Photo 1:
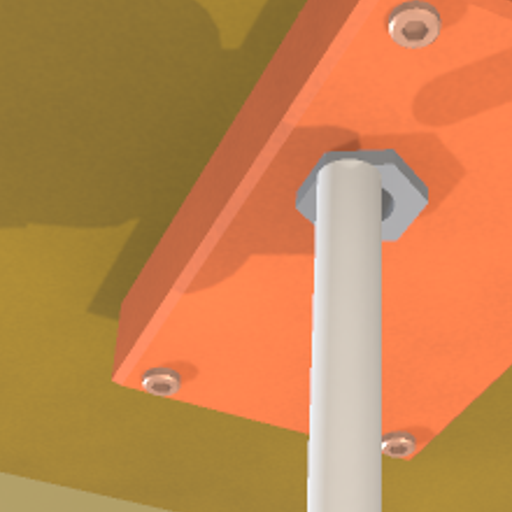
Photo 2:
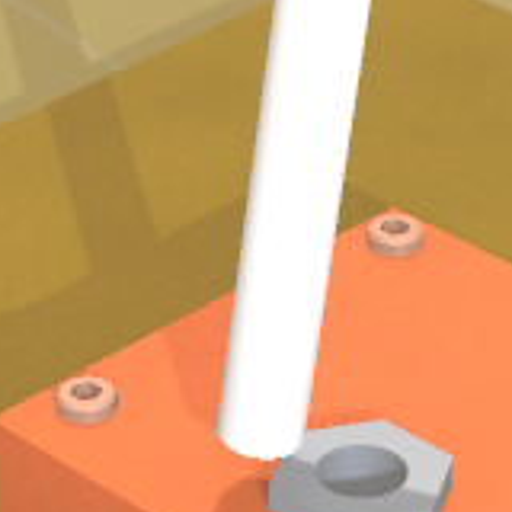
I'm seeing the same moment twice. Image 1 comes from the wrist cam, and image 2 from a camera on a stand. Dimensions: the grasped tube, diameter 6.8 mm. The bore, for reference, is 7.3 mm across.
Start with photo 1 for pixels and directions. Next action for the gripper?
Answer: Swing the grasped tube's tail end 8° toward the camera, pivoting on its leading end. Shift the grasped tube 1.3 mm right and 7.8 mm away from the camera. Then guide it straight in.
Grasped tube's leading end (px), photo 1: (349, 178)
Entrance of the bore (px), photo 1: (362, 205)
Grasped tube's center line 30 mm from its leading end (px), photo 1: (345, 440)
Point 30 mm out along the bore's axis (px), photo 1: (366, 436)
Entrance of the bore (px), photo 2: (361, 471)
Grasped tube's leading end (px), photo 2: (260, 431)
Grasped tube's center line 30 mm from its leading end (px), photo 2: (307, 107)
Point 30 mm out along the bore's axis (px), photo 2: (363, 134)
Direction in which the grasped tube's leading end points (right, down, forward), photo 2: [-0.09, 0.83, 0.55]
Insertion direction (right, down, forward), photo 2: [0.03, 0.87, 0.50]
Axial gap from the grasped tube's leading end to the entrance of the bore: 3.0 mm
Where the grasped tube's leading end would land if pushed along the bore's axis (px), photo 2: (260, 463)
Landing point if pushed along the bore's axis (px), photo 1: (349, 157)
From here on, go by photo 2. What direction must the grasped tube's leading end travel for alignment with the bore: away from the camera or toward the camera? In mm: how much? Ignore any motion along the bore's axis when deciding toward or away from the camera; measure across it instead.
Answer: Toward, 1.0 mm
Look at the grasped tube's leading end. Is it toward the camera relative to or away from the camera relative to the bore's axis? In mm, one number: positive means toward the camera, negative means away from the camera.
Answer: -1.0
